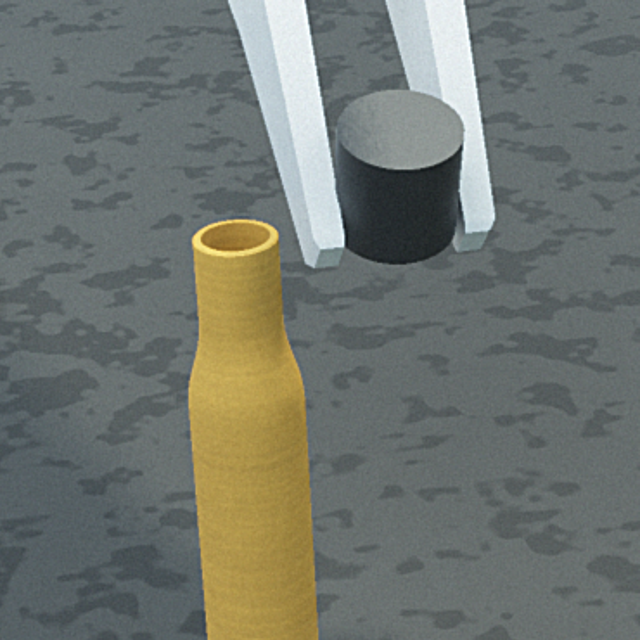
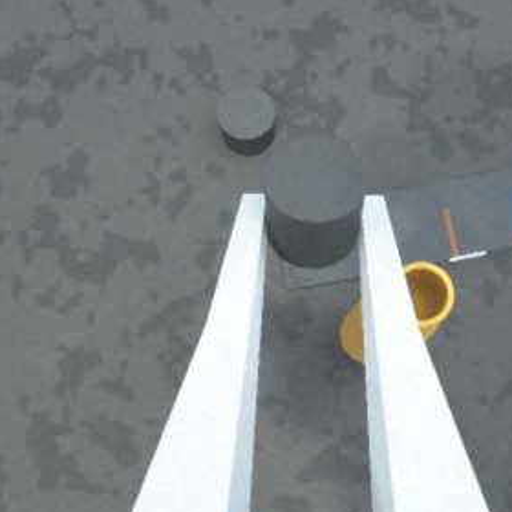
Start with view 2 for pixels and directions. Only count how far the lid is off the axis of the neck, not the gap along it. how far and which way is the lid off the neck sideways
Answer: 22 mm left
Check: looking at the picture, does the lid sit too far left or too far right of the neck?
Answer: Too far left
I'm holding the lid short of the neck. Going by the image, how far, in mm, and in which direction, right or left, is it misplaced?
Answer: 22 mm, left
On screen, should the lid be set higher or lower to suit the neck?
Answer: lower
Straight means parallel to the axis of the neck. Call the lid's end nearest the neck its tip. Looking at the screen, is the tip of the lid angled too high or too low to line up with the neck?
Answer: Too low
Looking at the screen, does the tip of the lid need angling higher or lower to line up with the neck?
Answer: Higher
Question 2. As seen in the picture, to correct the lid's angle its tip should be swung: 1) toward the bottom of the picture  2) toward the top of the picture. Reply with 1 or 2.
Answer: 2
